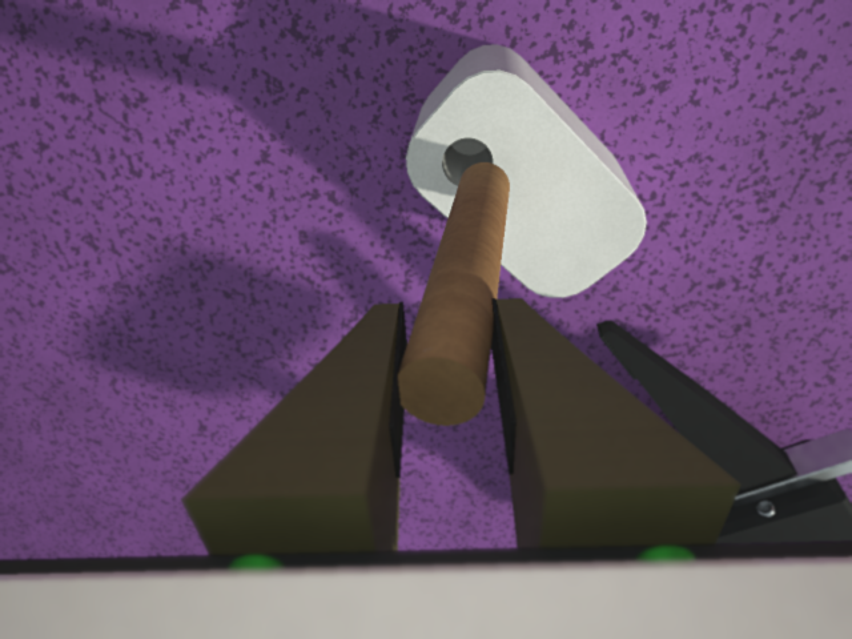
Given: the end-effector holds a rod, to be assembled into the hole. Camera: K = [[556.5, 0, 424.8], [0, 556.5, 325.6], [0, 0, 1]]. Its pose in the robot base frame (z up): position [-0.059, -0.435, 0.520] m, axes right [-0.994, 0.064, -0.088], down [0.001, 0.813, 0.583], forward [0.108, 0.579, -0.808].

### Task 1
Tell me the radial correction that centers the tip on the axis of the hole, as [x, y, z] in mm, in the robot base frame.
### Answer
[4.2, -4.5, 0.0]
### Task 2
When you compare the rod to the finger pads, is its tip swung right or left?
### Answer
right
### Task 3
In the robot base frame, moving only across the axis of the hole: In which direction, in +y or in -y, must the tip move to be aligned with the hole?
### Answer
-y
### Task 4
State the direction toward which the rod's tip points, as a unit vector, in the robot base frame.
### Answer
[-0.08, 0.01, -1.00]
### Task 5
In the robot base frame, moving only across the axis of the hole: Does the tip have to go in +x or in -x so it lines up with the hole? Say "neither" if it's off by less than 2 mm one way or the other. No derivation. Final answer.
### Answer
+x
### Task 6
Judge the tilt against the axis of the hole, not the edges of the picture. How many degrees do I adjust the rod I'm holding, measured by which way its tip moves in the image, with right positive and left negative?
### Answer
-4.5°
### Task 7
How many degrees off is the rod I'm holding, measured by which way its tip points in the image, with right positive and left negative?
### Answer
4.5°
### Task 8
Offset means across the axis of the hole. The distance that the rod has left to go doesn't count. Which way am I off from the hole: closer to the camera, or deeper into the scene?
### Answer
Deeper into the scene.
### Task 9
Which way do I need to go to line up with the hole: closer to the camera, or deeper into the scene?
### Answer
Closer to the camera.
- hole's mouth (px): [467, 163]
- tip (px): [484, 187]
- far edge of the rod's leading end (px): [483, 210]
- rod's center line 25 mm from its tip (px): [474, 231]
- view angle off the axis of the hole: 19.5°
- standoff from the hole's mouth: 4.6 mm
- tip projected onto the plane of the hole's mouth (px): [484, 180]
